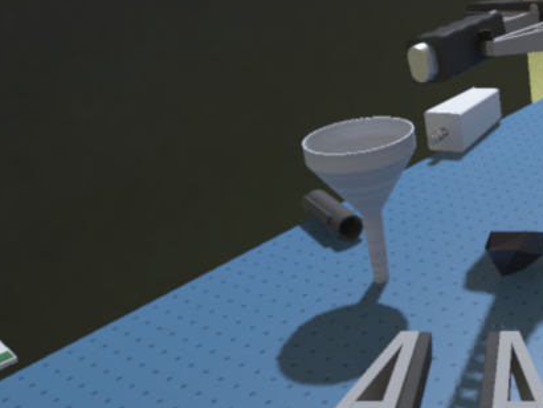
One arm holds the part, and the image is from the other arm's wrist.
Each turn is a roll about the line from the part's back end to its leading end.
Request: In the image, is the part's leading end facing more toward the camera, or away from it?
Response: toward
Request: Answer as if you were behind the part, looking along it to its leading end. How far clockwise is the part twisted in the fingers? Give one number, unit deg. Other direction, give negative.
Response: 7
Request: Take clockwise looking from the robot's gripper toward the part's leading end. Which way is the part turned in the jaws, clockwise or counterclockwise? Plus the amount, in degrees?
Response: 7 degrees clockwise
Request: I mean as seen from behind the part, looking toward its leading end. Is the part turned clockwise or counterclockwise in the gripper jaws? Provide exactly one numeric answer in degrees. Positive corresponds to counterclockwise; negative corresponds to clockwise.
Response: -7
